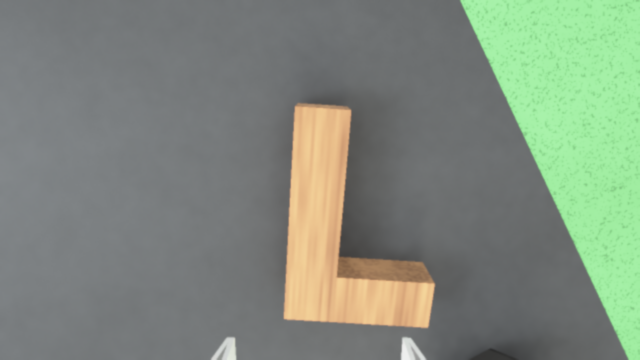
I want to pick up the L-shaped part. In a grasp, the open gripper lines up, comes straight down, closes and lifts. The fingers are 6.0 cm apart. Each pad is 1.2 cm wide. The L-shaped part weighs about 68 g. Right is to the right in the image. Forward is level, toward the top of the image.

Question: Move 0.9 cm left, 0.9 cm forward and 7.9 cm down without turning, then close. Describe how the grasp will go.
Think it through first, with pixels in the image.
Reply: Open fingertips: [248, 242] and [357, 242]
Their height above the table: 1.4 cm
Way in: clear.
The fingers overlap it by 1.2 cm from their tips.
Width at the pads: 2.6 cm
Once gripped, the pads press on it head-on.
Weight: about 68 g
Center of mass: [336, 238], 1.3 cm horizontally from the middle of where it's gripped
The pads can hold that.
Answer: It's held firmly, and lifts cleanly.
